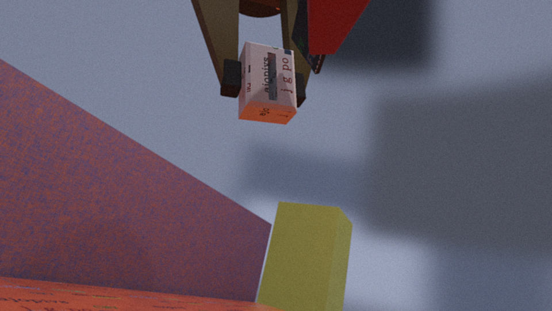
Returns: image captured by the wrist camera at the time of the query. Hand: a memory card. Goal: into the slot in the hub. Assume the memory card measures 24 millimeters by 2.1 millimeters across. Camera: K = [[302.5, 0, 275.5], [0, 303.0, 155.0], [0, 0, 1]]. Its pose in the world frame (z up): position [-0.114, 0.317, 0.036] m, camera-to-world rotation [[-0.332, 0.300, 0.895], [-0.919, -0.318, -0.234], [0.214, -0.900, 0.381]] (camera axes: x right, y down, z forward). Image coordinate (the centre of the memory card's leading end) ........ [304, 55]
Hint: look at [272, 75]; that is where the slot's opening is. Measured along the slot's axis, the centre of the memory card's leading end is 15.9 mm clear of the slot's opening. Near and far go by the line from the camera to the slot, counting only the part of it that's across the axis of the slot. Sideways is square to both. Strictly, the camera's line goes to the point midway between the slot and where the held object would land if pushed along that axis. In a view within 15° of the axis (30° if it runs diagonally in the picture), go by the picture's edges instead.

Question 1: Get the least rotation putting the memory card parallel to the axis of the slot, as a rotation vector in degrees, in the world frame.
[0, -9, 13]

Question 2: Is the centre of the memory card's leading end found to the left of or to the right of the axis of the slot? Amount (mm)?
7.4 mm right

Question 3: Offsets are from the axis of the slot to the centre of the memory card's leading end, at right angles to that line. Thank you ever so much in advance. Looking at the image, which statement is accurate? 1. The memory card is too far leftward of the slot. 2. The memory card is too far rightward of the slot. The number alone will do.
2

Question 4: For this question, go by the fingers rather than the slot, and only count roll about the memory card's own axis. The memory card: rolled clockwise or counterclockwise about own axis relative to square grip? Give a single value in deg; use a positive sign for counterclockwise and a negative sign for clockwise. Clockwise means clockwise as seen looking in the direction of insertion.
21

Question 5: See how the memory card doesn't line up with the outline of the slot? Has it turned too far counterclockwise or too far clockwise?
counterclockwise

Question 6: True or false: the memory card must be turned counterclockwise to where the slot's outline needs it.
False

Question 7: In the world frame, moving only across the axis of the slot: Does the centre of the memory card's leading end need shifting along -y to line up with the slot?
no

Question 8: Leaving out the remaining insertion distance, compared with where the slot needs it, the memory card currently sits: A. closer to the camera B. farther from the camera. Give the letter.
B

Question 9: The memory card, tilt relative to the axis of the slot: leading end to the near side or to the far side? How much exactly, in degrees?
6 degrees to the near side

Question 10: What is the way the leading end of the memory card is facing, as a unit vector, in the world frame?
[0.96, -0.23, -0.17]

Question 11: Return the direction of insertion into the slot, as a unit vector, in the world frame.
[1.00, 0.00, -0.01]

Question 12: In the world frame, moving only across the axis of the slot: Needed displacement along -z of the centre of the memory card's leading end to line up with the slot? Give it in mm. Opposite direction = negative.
4.9

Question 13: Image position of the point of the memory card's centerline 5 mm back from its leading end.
[307, 46]

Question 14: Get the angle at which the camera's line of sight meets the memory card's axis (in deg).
51

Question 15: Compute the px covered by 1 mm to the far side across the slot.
1.7

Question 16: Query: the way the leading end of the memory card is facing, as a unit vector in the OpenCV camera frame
[-0.14, 0.51, 0.85]

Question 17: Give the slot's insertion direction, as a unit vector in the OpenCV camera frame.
[-0.33, 0.31, 0.89]

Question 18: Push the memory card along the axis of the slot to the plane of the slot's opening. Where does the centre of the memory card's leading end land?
[291, 74]
